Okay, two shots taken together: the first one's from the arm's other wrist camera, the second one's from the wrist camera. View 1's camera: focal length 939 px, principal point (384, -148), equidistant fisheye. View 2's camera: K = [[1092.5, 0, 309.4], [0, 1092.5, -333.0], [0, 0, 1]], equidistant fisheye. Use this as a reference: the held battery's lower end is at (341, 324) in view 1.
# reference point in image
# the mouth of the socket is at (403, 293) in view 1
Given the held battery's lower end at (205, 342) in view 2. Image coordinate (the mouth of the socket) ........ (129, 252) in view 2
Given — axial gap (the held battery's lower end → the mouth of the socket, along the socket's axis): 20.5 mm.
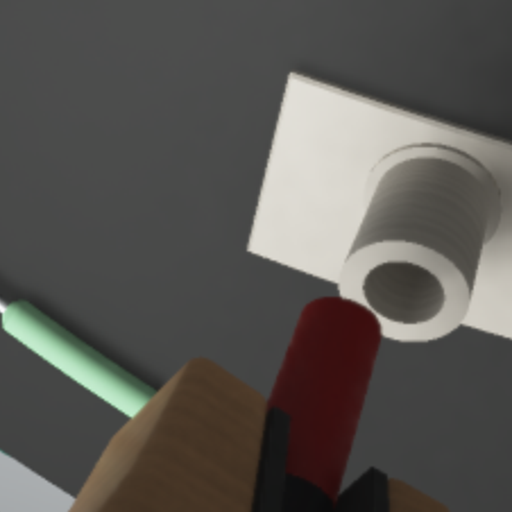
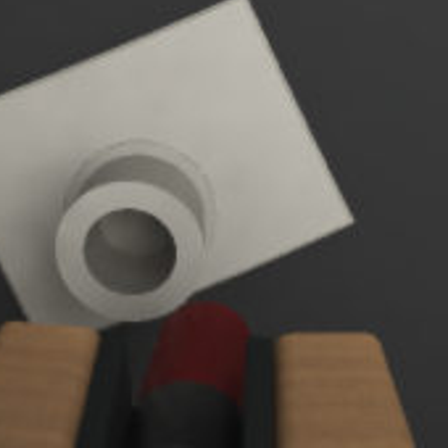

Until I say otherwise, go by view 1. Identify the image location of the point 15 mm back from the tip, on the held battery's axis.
(313, 410)

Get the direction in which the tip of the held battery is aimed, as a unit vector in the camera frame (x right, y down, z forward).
[0.18, -0.27, 0.95]

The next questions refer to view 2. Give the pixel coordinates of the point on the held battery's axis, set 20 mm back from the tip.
(194, 401)

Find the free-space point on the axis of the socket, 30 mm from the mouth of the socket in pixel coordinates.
(112, 317)

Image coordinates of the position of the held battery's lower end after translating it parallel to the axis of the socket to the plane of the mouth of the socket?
(204, 294)

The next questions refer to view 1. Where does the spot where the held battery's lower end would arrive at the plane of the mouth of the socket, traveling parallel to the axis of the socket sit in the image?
(377, 233)

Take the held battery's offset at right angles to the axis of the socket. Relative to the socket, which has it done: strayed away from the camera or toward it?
toward

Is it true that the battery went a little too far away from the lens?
No

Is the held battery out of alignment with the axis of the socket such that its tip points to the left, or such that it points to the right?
Left

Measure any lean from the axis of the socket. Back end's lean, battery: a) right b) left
a
